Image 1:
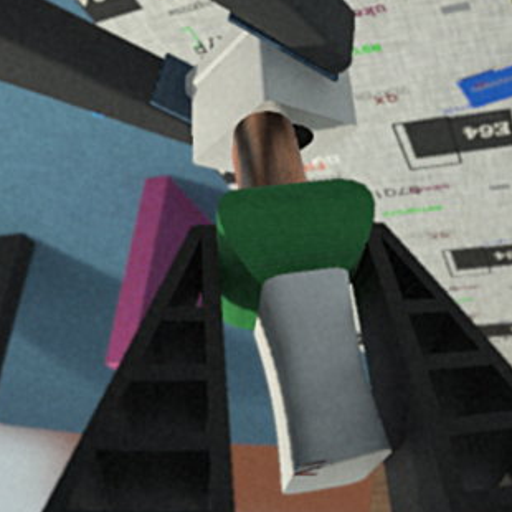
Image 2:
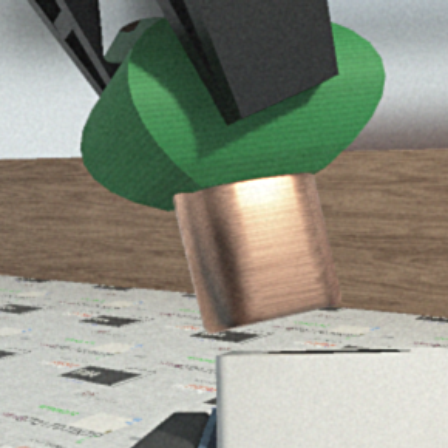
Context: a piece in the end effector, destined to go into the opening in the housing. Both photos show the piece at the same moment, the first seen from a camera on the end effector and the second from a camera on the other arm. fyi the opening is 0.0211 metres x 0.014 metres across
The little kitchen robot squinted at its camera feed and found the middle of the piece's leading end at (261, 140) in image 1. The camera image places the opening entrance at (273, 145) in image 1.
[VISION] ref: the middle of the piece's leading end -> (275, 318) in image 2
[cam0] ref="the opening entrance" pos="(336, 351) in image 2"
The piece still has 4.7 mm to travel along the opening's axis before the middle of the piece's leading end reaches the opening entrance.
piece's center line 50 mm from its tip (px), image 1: (312, 370)
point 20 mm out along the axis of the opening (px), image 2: (335, 209)
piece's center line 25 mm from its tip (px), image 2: (231, 132)
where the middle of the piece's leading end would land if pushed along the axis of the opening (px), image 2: (276, 354)
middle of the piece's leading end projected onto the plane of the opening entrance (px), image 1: (259, 120)
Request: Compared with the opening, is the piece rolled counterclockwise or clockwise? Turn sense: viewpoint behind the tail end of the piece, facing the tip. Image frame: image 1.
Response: counterclockwise
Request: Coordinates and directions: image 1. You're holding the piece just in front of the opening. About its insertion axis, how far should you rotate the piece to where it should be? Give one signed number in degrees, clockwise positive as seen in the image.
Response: +28°
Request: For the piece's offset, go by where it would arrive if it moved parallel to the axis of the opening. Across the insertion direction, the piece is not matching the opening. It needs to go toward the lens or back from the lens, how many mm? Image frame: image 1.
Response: Back from the lens, 11.7 mm.
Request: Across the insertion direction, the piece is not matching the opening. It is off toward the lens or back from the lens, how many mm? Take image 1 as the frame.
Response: Toward the lens, 11.7 mm.
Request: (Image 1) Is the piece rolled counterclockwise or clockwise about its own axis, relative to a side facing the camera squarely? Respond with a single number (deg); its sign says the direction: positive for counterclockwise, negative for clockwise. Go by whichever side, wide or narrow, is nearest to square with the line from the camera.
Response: -12
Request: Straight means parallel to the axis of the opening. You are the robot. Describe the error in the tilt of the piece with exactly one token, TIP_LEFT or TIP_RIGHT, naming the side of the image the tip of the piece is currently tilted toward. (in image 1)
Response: TIP_LEFT
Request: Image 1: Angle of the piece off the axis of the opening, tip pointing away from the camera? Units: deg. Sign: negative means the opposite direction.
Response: 10
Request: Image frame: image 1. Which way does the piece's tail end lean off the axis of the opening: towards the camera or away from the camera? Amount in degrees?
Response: towards, 10 deg
